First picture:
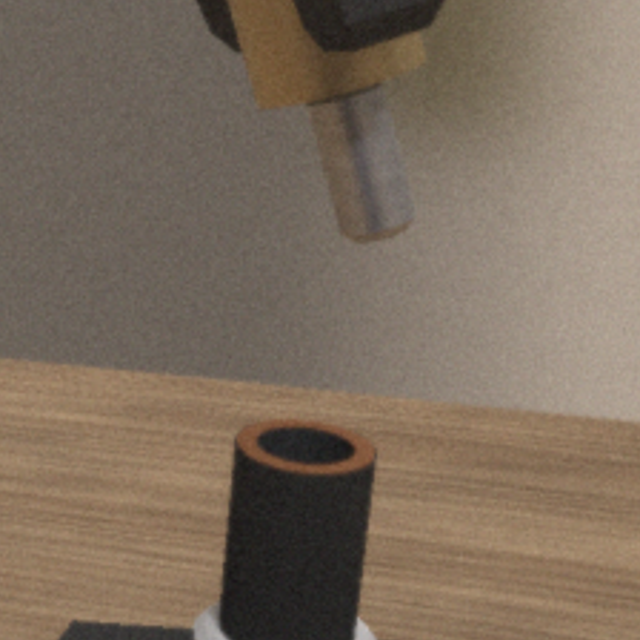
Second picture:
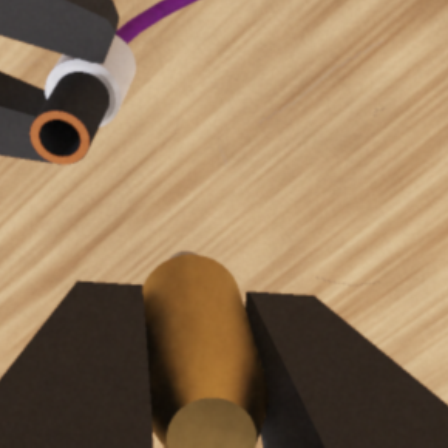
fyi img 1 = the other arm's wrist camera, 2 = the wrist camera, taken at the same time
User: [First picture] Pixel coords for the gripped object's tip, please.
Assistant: [381, 234]
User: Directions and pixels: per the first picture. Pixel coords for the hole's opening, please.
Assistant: [305, 445]
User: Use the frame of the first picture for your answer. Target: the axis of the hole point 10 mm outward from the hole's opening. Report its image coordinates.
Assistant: [322, 283]
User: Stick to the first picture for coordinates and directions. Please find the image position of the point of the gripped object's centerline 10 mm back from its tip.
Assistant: [344, 96]
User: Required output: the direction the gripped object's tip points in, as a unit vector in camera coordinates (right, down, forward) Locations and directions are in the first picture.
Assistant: [0.28, 0.94, 0.20]
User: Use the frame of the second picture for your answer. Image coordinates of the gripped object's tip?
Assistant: [185, 268]
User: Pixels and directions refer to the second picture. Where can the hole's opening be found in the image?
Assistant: [59, 138]
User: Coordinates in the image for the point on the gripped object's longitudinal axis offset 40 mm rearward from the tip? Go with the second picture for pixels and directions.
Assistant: [211, 435]
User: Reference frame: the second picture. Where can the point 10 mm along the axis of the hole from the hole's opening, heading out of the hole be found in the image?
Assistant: [38, 177]
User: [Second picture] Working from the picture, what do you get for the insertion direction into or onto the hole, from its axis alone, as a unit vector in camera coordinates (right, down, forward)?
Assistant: [0.21, -0.44, 0.87]
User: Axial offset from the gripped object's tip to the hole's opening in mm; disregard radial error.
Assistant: 7.4 mm
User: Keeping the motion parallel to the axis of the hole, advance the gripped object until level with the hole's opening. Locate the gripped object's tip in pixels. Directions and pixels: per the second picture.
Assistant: [193, 235]
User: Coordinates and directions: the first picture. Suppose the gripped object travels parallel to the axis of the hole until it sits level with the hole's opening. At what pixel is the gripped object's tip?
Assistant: [369, 334]
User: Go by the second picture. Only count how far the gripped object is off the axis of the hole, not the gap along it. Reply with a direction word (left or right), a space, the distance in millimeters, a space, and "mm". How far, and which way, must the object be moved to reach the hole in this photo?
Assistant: left 21.5 mm
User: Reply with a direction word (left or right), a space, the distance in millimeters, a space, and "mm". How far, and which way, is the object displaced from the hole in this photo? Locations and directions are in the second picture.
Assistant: right 21.5 mm
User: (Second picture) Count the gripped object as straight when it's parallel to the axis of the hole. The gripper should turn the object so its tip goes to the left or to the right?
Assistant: So the tip goes to the right.
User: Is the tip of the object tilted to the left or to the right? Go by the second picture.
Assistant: The tip is tilted to the left.
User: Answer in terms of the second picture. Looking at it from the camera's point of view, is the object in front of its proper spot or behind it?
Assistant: behind
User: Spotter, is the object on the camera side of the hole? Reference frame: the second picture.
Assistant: No
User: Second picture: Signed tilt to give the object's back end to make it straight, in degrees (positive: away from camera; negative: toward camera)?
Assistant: +20°
